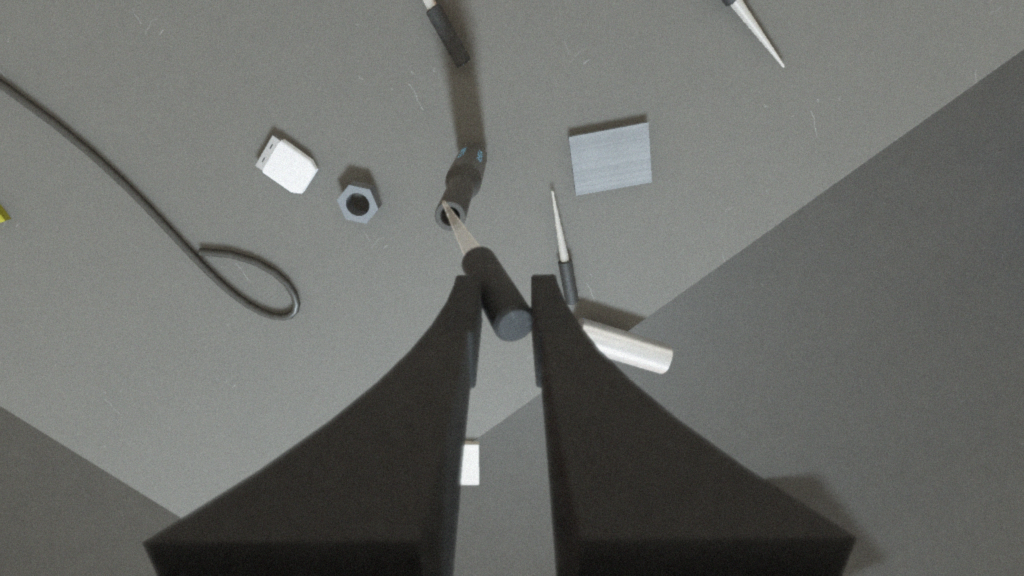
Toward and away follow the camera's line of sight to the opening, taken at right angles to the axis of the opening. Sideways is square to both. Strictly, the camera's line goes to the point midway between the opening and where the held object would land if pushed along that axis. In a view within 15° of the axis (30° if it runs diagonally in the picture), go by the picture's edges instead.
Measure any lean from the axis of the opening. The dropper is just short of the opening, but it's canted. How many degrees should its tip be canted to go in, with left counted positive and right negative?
-18°
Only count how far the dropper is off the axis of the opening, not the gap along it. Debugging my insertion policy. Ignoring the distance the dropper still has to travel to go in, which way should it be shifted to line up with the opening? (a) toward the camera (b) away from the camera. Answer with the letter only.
b
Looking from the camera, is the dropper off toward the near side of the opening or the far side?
Near side
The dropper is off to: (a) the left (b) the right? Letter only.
a
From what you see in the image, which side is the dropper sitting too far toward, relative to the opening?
The left
